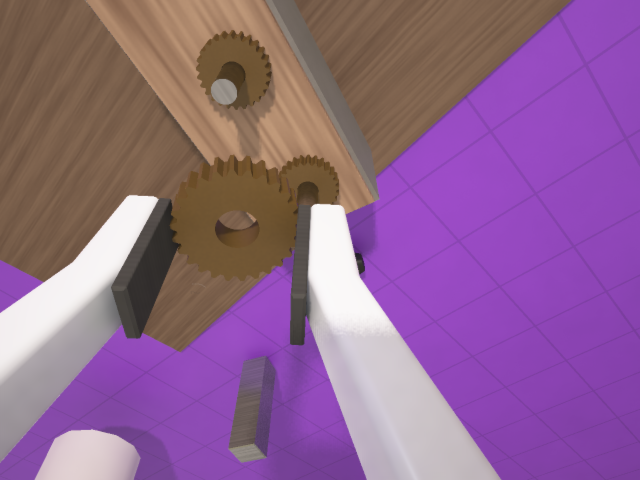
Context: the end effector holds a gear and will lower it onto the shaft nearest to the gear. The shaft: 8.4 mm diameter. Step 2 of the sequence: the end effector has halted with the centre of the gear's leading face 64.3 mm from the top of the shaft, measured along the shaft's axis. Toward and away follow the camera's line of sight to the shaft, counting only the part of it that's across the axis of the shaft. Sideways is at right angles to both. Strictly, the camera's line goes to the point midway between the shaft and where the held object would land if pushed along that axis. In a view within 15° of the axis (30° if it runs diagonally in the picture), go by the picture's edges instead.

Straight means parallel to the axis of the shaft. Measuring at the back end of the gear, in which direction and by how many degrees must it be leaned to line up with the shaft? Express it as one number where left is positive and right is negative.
+6.0°
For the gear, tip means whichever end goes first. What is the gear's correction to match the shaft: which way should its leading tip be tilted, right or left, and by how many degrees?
Right, 6.0 degrees
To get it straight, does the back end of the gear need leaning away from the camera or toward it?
Away from the camera
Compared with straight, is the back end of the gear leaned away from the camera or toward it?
Toward the camera
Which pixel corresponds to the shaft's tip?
[224, 91]
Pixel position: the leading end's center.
[237, 212]
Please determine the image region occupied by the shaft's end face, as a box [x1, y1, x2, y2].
[210, 78, 237, 104]
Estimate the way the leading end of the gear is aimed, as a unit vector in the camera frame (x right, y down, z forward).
[-0.14, -0.54, 0.83]
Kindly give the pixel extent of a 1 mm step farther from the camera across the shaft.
3.0
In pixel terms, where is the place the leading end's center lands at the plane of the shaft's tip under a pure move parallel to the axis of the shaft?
[268, 101]
